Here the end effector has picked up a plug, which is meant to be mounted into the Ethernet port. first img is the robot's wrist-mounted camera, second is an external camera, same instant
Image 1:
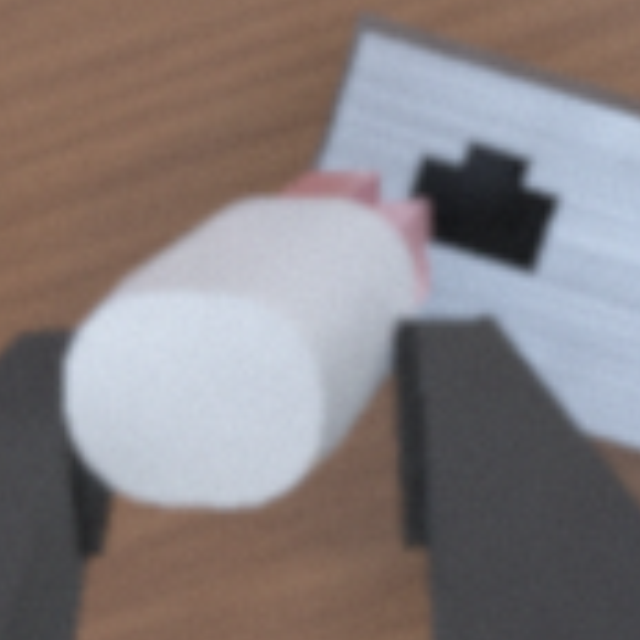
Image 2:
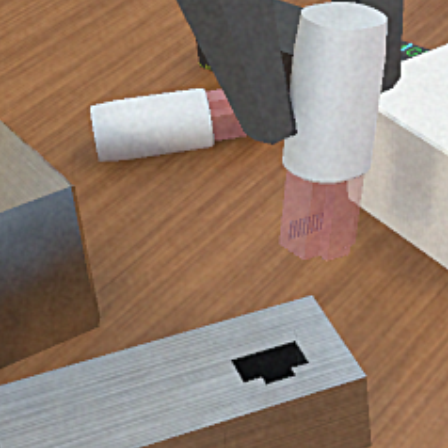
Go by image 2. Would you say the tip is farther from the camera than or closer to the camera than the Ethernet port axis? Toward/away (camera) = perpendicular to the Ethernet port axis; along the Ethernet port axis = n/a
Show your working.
Image 2: tip at [317, 245], Ethernet port at [270, 361]
Image 1: tip at [349, 244], Ethernet port at [478, 214]
Let g be the gap along the axis, d the offset away from image 2's camera, and s the offset to the right in image 2
s ≈ 10.3 mm
In image 2 it looks 18.7 mm out along the axis: 0.78 g + 0.62 d - 0.01 s = 18.7
In image 1 it looks -9.5 mm across the axis (right is positive): -0.81 d - 0.59 s = -9.5
Solving: g = 20.7 mm, d = 4.2 mm
=> farther
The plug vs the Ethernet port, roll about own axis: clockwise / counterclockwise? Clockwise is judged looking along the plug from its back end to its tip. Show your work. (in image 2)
Across its tip, its midline runs from [291, 253] to [342, 237]
Matched to the Ethernet port, that would run from [285, 248] to [348, 242]
So it's rolled about 20° counterclockwise
=> counterclockwise
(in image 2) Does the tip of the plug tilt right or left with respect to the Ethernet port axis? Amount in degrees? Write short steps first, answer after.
Tip at [317, 245]
30 mm back along its center line: [336, 83]
If it were straight, that would be at [303, 91]
The difference has a component of 34.5 px right
At about 6.19 px/mm, that's 34.5 / 6.19 = 5.6 mm
Its back end leans asin(5.6 / 30) = 11° that way, so its tip points left
=> 11° left
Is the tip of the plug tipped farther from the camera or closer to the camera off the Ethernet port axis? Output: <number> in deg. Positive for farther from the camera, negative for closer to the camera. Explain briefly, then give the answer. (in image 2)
If it were straight, the plug would be seen about 56° from end-on
It's seen about 62° from end-on
Its back end leans 62 - 56 = 6° farther from the camera, so its tip points closer to the camera
=> -6
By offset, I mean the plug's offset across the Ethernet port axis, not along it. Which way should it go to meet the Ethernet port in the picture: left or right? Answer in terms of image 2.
Left
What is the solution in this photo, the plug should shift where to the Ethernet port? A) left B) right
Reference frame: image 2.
A
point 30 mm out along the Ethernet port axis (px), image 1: [511, 306]
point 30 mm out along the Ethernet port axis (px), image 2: [253, 219]
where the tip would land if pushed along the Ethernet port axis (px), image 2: [326, 340]
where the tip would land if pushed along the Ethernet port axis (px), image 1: [346, 188]
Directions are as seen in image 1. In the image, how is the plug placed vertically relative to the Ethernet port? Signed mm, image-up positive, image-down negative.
+2.2 mm
